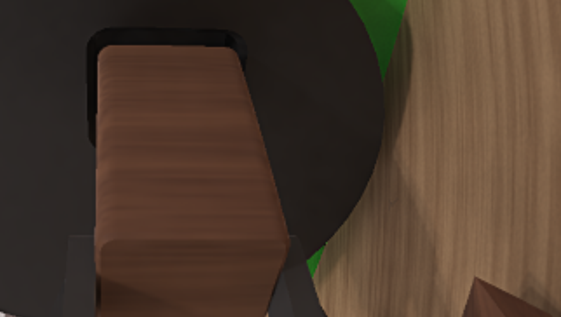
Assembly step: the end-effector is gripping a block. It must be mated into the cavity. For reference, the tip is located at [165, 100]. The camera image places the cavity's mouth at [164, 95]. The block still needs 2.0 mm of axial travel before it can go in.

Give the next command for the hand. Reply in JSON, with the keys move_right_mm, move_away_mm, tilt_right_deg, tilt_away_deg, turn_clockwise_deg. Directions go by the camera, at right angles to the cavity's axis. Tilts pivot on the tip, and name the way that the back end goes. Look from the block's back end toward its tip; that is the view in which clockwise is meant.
{"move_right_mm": 0.0, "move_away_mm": 0.0, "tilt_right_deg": 0, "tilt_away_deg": 0, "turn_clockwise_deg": 0}

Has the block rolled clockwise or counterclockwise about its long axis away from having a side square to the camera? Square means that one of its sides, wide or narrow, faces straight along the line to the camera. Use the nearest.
Clockwise
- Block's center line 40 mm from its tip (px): [183, 256]
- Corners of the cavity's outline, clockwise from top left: [94, 34], [241, 37], [224, 148], [95, 147]
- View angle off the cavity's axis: 36°
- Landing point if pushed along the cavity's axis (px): [164, 95]
